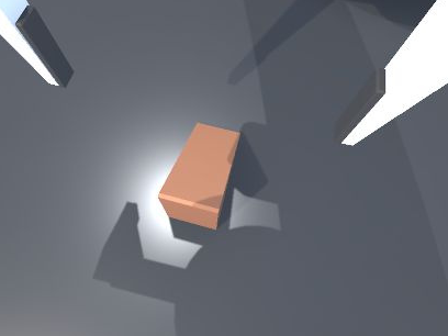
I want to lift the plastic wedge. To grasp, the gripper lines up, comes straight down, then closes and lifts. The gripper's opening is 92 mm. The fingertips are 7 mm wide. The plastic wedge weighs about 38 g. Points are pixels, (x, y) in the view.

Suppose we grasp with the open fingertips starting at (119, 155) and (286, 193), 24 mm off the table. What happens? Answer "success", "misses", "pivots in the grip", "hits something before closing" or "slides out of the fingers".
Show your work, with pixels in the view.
Way in: clear.
The fingers overlap it by 8 mm from their tips.
Width at the pads: 28 mm
Once gripped, the pads press on it head-on.
Weight: about 38 g
Center of mass: (201, 179), 0 mm horizontally from the middle of where it's gripped
The pads can hold that.
Answer: success
